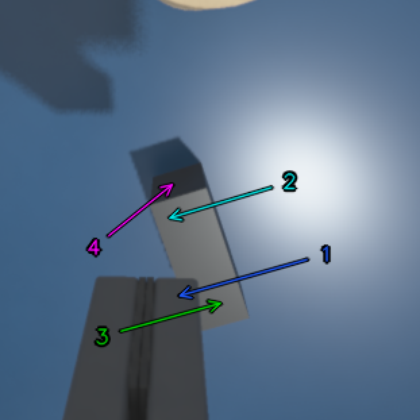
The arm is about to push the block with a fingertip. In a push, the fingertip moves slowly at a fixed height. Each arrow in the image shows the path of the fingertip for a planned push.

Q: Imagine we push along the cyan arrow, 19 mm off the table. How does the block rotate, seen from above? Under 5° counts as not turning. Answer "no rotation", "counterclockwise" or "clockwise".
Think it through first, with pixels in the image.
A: The push goes from [271, 187] to [170, 217].
In the image, it goes mostly left.
The center of mass is at [198, 243]. Projected to the push's height, it's at [199, 251].
The push's line passes above the center of mass.
Pushing left, above the center of mass, turns it counterclockwise.
Answer: counterclockwise
